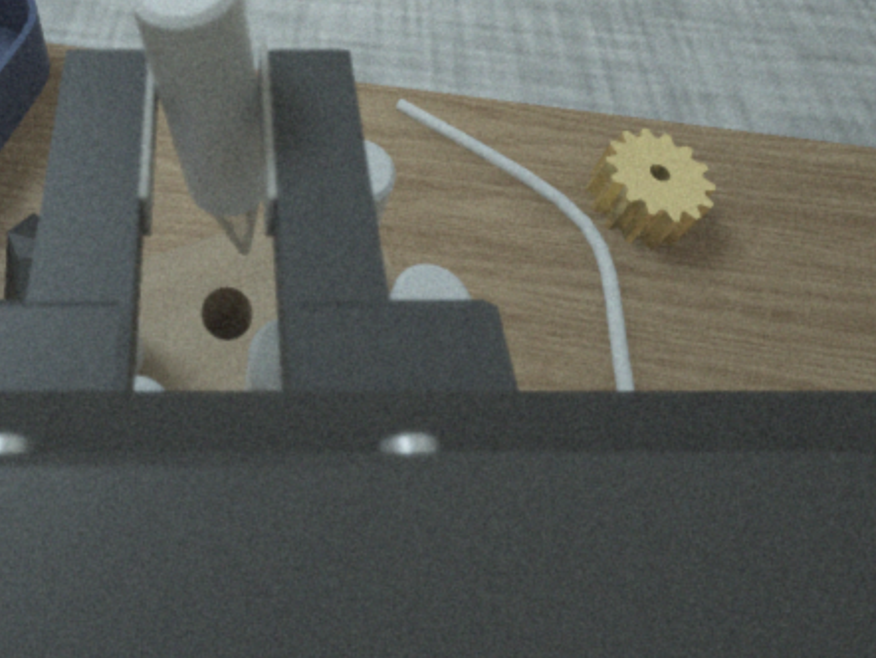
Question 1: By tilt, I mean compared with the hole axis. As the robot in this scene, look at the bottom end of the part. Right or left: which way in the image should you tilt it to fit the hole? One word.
left
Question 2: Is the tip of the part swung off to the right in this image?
Yes.
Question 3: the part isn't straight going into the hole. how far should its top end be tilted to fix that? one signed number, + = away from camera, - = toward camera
+2°
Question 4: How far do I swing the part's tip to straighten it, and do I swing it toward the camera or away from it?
2°, toward the camera
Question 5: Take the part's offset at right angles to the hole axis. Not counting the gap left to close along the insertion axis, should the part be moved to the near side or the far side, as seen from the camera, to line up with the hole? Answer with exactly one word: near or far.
far
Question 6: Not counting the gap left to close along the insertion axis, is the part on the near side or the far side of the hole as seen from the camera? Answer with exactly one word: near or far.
near
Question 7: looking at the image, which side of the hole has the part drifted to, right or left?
right
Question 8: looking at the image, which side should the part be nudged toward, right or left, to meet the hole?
left
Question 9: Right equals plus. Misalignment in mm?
2.9 mm
